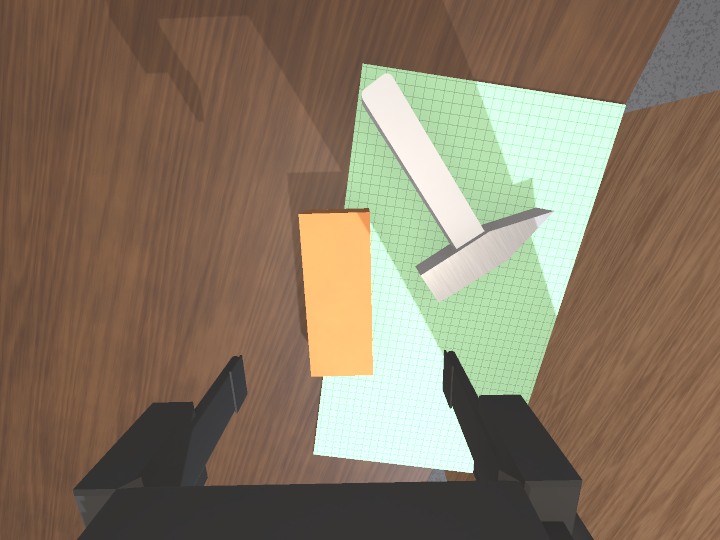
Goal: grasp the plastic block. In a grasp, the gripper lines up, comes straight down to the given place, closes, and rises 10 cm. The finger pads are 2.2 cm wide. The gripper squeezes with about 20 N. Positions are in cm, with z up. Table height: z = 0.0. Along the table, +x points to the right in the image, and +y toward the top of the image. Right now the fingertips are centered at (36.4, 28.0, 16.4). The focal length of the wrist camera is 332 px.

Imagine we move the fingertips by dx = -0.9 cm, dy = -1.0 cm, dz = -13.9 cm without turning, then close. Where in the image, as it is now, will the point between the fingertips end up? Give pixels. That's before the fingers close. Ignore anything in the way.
(341, 294)

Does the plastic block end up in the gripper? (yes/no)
yes

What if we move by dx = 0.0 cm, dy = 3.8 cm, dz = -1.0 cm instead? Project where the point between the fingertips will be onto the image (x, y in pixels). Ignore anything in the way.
(343, 292)

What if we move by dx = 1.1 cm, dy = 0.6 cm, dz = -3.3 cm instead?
(365, 331)
